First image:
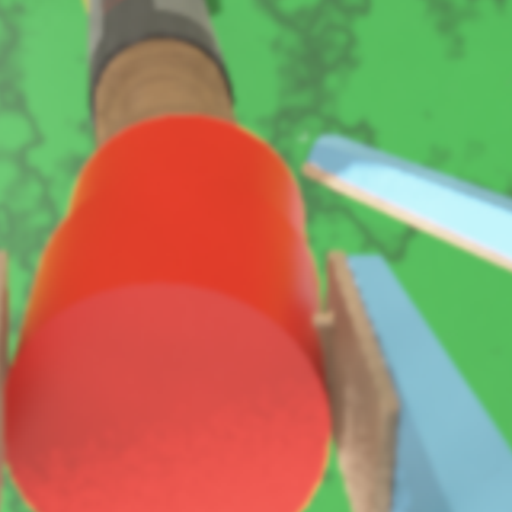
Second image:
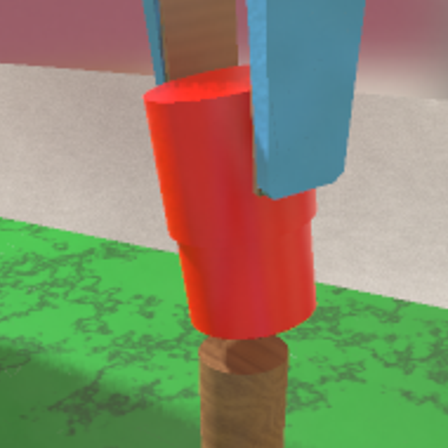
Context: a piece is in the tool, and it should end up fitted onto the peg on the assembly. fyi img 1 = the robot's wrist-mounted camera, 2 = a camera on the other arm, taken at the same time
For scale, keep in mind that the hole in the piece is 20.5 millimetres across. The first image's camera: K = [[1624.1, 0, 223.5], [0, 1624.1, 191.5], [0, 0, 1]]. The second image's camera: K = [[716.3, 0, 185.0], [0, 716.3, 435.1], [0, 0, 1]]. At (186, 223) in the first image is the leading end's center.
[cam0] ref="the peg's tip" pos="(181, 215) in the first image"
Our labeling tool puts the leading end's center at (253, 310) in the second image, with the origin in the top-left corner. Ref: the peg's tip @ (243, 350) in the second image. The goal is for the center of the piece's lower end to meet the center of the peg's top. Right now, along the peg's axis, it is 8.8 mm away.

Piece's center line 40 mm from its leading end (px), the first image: (166, 413)
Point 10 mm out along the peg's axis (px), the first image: (186, 244)
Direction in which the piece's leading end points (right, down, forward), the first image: [0.02, -0.40, 0.92]
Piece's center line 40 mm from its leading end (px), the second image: (226, 100)
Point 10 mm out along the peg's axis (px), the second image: (244, 307)
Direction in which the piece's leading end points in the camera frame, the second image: [0.17, 0.81, 0.56]
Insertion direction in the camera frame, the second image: [0.04, 0.80, 0.61]
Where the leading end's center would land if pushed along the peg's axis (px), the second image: (252, 348)
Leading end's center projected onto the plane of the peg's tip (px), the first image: (182, 198)

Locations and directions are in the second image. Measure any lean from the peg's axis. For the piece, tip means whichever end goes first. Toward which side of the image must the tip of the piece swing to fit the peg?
Left

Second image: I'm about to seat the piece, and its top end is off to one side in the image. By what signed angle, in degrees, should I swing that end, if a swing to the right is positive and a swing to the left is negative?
8°

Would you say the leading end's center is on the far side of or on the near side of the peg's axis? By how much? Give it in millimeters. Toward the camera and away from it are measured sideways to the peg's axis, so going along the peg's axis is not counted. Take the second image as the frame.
Far side, 1.0 mm

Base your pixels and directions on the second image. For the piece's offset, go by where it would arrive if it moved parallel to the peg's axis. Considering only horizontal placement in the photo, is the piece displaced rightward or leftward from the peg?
It's displaced rightward.

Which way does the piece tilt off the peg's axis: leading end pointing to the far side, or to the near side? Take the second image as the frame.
Near side

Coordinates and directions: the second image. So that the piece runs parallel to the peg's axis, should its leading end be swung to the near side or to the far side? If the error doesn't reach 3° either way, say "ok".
ok
